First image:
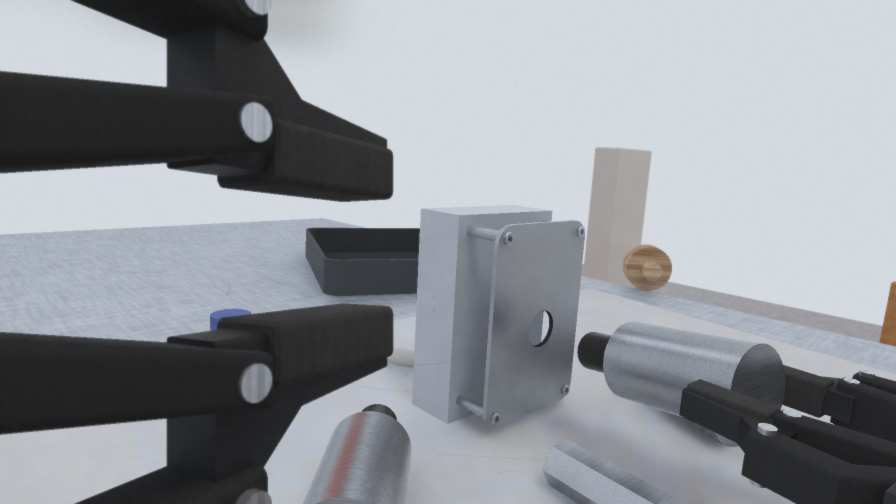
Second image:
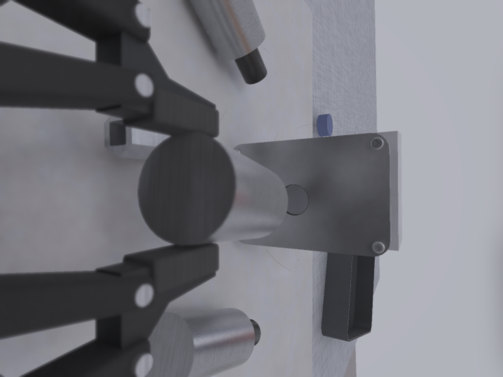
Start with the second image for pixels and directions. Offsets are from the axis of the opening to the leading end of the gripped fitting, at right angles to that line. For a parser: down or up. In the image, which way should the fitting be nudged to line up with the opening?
down
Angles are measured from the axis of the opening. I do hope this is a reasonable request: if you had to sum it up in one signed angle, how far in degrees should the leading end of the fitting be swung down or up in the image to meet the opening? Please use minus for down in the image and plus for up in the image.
+8.4°
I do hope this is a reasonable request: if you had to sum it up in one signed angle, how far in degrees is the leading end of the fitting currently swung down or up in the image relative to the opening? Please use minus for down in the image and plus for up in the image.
-8.4°
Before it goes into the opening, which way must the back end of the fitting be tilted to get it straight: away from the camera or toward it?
The back end must be tilted 11.6° away from the camera.
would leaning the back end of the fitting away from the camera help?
yes
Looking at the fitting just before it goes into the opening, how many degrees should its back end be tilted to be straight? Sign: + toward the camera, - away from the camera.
-11.6°
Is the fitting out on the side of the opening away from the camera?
Yes
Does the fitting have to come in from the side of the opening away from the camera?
Yes
